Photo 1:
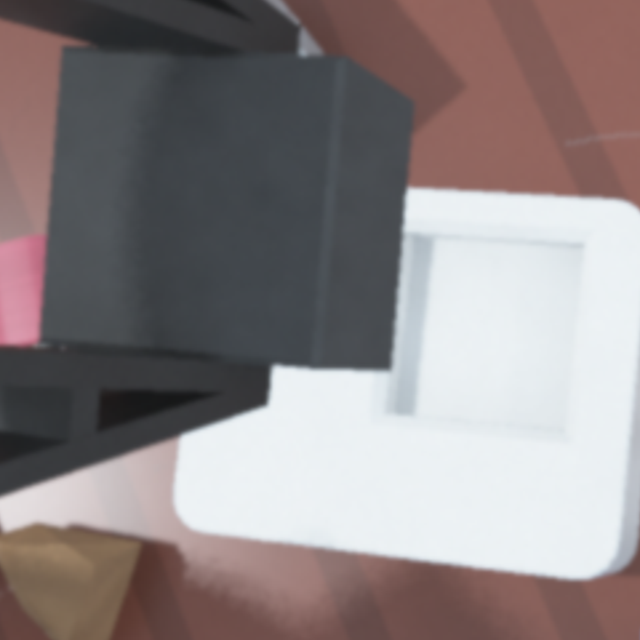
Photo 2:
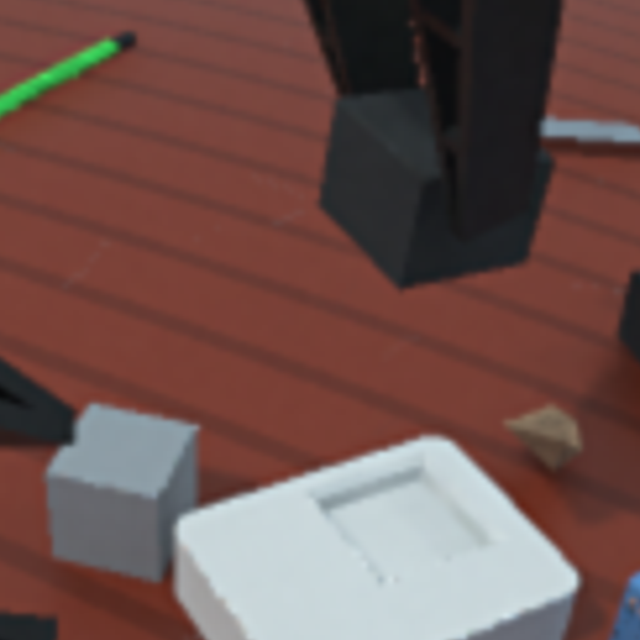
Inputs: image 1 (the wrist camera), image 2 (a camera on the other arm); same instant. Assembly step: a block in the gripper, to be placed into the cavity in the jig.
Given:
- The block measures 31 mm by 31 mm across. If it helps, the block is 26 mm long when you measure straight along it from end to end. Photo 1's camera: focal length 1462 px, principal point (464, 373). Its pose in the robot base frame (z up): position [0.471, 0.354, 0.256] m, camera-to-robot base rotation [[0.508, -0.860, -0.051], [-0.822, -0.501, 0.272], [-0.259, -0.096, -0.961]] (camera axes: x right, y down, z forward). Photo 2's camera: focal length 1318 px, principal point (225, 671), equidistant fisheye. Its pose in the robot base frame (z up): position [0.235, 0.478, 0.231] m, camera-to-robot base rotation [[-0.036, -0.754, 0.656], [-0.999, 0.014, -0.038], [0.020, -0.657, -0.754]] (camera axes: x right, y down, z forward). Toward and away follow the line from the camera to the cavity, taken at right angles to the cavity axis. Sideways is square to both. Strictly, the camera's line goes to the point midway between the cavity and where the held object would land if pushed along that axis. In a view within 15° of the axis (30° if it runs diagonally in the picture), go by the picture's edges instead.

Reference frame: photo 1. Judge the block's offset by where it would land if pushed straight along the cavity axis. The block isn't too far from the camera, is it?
Yes, it is.
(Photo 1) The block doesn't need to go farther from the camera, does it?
No, it doesn't.
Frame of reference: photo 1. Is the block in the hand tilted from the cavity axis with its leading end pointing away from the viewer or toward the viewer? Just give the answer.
away
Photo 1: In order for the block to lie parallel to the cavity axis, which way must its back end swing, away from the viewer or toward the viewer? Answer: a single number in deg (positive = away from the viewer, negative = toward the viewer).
+4
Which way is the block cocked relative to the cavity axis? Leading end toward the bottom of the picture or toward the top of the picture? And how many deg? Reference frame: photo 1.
up, 4 degrees
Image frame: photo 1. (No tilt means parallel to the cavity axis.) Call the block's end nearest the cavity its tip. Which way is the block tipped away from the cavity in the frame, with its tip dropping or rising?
rising
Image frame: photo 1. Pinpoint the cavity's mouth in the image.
(480, 328)
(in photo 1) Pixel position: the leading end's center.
(279, 228)
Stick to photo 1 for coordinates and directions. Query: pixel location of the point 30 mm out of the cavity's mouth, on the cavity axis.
(430, 302)
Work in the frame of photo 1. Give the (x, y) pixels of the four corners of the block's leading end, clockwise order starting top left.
(174, 98), (409, 109), (388, 364), (154, 343)
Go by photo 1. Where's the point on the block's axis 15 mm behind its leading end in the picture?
(229, 215)
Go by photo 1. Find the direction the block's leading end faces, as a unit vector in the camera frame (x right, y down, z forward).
[0.24, 0.00, 0.97]
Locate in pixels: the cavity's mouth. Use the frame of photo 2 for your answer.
(404, 514)
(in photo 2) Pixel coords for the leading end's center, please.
(420, 236)
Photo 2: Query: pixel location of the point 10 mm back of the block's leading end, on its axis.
(430, 195)
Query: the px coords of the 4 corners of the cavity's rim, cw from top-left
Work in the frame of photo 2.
(315, 493), (423, 458), (495, 535), (384, 576)
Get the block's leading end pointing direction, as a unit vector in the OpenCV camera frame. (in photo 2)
[-0.09, 0.60, 0.79]
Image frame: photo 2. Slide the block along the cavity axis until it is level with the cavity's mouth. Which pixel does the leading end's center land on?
(384, 516)
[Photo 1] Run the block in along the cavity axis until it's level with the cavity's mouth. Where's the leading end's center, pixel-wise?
(453, 316)
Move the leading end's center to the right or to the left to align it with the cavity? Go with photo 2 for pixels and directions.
right
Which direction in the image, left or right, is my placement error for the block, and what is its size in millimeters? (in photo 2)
Left, 5 mm
